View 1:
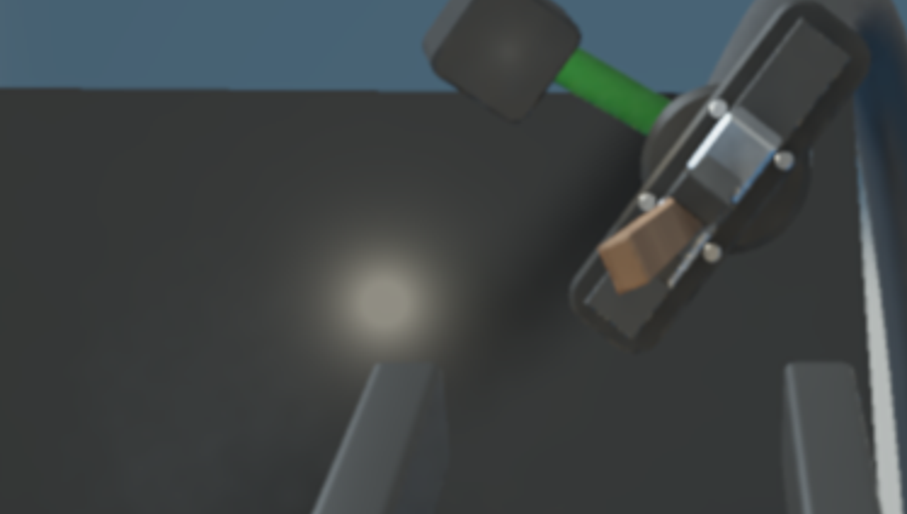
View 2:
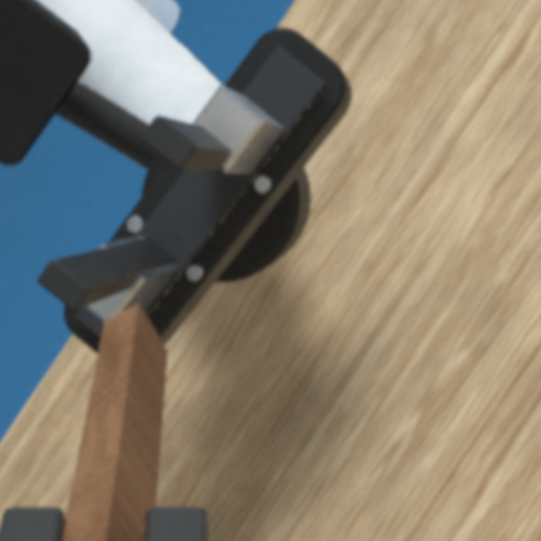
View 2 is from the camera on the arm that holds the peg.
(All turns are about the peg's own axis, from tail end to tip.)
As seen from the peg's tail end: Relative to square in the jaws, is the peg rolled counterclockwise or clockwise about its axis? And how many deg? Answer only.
Counterclockwise, 29°
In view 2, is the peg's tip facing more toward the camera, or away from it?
Away
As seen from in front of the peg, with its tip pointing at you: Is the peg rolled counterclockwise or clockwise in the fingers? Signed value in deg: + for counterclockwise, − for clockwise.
-29
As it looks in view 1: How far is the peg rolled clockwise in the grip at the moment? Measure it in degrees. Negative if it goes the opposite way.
29
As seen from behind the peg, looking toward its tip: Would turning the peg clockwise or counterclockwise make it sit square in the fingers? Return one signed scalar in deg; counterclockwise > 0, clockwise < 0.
-29
